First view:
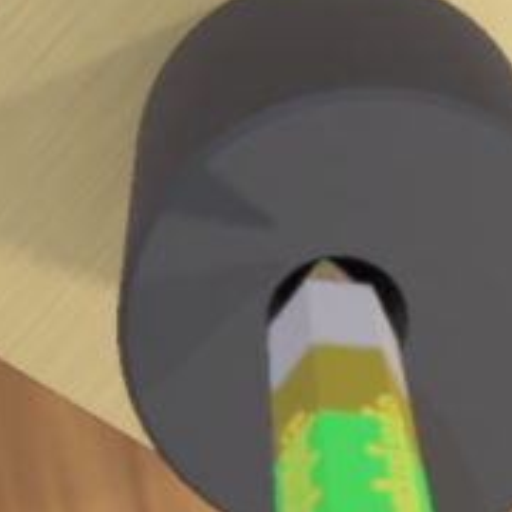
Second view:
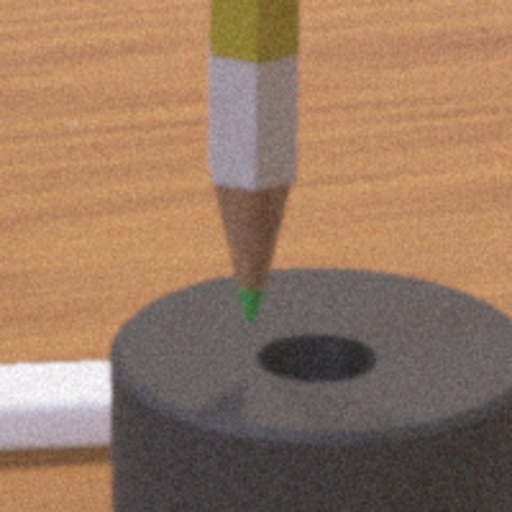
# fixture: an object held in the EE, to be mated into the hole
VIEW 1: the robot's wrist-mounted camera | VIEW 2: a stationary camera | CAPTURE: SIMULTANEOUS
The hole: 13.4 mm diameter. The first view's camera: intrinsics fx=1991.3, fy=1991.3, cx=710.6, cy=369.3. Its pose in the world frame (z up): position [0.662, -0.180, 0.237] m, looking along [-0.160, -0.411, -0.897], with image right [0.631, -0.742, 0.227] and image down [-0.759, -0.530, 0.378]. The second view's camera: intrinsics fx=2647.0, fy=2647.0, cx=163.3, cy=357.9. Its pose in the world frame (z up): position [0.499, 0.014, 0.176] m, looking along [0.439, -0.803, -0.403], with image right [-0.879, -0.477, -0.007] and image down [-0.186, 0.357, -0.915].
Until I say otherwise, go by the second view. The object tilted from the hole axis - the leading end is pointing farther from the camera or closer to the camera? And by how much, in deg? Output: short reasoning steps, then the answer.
If it were straight, the object would be seen about 67° from end-on
It's seen about 66° from end-on
Its back end leans 67 - 66 = 1° closer to the camera, so its leading end points farther from the camera
Final answer: 1 deg farther
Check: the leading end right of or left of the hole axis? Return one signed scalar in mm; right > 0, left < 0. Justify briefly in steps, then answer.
Leading end at (251, 321), hole at (317, 357)
Gap along the axis ≈ 5.6 mm
Pushed straight in, it lands at (250, 367)
Its miss has a component of 66.2 px left
Scale that way ≈ 9.09 px/mm
Offset = 66.2 / 9.09 = 7.3 mm
Final answer: -7.3
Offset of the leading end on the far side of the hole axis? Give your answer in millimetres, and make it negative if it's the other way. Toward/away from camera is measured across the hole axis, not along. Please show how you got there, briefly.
The second view: leading end at (251, 321), hole at (317, 357)
The first view: leading end at (324, 265), hole at (337, 322)
Let g be the gap along the axis, d the offset away from the second view's camera, and s the offset to the right in the second view
s ≈ -7.3 mm
In the second view it looks 3.9 mm out along the axis: 0.92 g + 0.4 d + 0.01 s = 3.9
In the first view it looks -0.4 mm across the axis (right is positive): 0.94 d - 0.33 s = -0.4
Solving: g = 5.6 mm, d = -3.0 mm
Final answer: -3.0
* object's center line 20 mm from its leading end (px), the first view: (334, 347)
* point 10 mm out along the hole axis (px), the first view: (344, 362)
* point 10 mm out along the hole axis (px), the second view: (318, 274)
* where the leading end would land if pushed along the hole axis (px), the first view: (320, 245)
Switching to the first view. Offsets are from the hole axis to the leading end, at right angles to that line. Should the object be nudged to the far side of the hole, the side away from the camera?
Yes
